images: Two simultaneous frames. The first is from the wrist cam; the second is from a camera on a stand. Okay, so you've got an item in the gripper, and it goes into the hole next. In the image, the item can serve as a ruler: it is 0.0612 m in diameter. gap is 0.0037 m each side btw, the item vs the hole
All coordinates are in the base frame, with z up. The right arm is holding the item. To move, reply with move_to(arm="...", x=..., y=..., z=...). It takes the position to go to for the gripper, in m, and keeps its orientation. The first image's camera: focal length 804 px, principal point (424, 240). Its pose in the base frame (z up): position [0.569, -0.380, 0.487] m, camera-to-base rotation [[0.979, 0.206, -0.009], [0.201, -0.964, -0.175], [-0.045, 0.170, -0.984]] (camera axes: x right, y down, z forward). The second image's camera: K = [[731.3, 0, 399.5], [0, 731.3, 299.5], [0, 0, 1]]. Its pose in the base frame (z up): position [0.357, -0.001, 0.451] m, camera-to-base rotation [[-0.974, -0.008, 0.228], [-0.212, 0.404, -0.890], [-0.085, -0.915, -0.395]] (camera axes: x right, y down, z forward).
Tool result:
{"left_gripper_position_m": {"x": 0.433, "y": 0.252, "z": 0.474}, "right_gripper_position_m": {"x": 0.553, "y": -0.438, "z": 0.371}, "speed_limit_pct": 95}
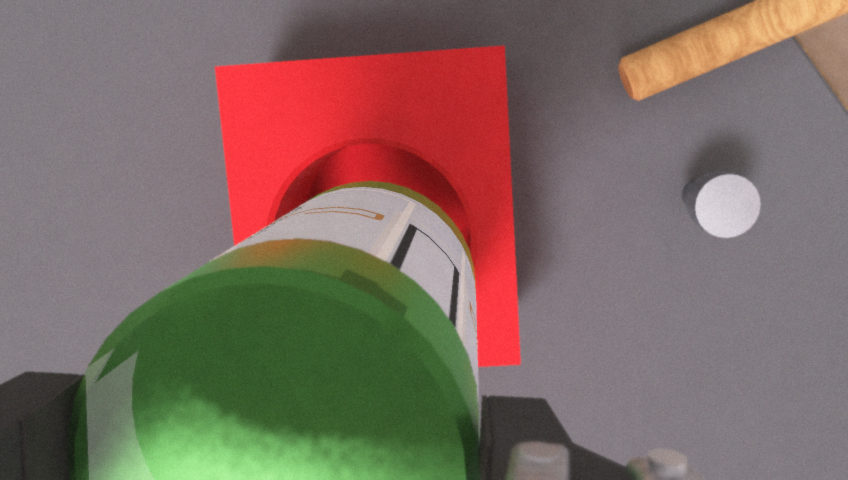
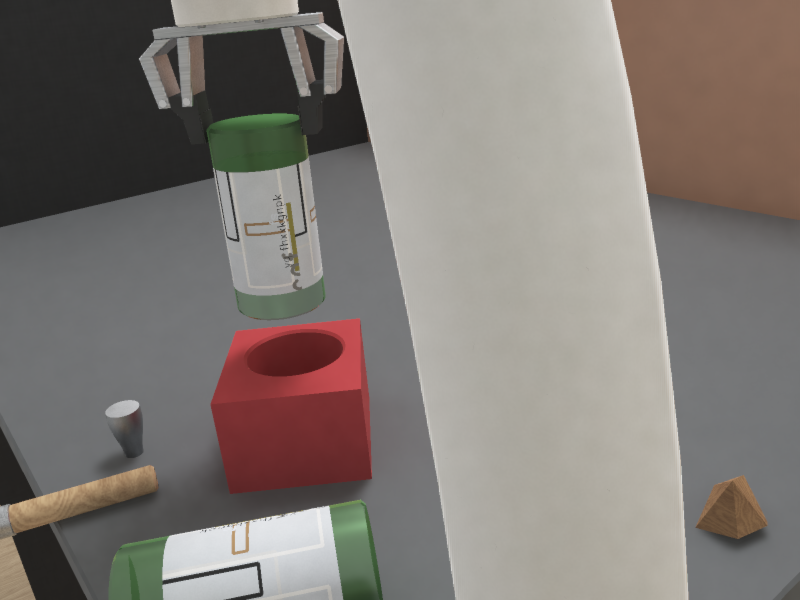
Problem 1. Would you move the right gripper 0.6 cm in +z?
move_to(arm="right", x=0.553, y=-0.438, z=0.377)
